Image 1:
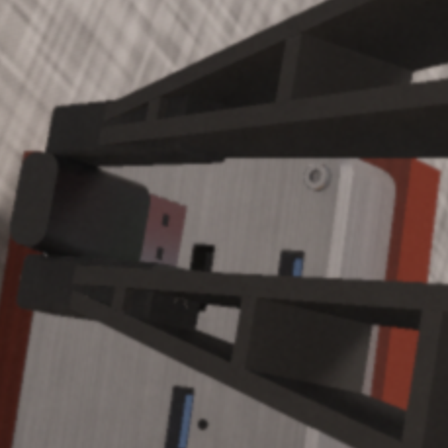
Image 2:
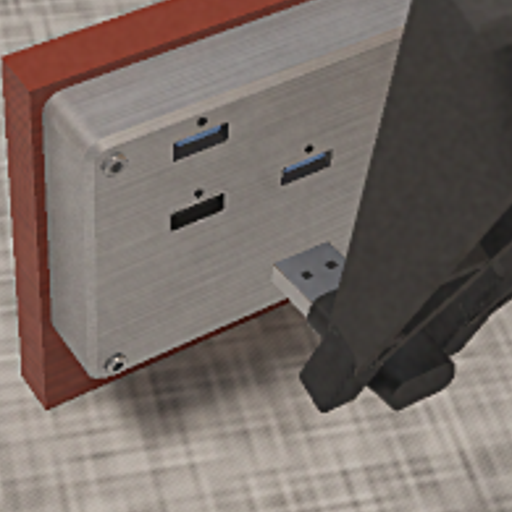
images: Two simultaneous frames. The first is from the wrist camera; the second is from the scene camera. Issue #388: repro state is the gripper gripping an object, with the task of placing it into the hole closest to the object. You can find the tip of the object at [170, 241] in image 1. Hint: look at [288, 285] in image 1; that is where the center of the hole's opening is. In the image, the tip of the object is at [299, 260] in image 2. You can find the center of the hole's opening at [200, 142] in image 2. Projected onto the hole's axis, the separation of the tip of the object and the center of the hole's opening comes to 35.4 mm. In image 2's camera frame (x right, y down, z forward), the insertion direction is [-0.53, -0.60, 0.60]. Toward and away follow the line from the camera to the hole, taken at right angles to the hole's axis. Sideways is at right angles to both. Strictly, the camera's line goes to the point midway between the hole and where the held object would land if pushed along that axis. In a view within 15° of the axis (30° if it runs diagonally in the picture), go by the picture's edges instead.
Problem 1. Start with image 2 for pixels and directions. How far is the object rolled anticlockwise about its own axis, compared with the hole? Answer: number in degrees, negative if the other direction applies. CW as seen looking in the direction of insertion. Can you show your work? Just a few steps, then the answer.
Across its tip, its midline runs from [271, 272] to [326, 249]
Matched to the hole, that would run from [271, 273] to [326, 248]
So it's rolled about 2° clockwise
=> -2
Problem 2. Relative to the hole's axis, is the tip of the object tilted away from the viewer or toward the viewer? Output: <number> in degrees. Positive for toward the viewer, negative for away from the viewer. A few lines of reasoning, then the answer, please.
Tip at [299, 260]
30 mm back along its center line: [402, 364]
If it were straight, that would be at [399, 371]
The difference has a component of 3.4 px toward the viewer
At about 2.86 px/mm, that's 3.4 / 2.86 = 1.2 mm
Its rear end leans asin(1.2 / 30) = 2° that way, so its tip points away from the viewer
=> -2
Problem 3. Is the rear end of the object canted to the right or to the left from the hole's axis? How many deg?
Right, 2°
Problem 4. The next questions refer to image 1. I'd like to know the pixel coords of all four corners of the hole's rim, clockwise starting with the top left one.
[280, 249], [305, 250], [295, 321], [271, 318]
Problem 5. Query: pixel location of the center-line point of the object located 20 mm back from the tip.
[98, 218]
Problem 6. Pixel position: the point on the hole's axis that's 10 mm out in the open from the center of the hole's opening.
[257, 275]
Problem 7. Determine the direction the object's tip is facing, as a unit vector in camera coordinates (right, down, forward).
[0.63, 0.21, 0.75]
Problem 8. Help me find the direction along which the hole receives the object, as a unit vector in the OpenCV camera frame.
[0.66, 0.22, 0.72]
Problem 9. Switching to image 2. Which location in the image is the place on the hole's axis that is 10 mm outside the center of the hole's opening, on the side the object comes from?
[228, 172]
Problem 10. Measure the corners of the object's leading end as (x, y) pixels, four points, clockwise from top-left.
[272, 262], [327, 240], [325, 258], [270, 281]
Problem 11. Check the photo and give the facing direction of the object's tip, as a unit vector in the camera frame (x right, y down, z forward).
[-0.54, -0.55, 0.63]
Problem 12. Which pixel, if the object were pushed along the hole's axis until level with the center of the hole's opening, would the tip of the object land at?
[195, 146]
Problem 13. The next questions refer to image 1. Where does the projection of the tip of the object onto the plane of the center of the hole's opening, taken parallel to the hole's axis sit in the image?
[286, 278]
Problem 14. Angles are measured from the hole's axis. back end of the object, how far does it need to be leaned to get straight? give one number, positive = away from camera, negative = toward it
+3°
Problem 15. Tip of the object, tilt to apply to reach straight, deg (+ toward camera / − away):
3°
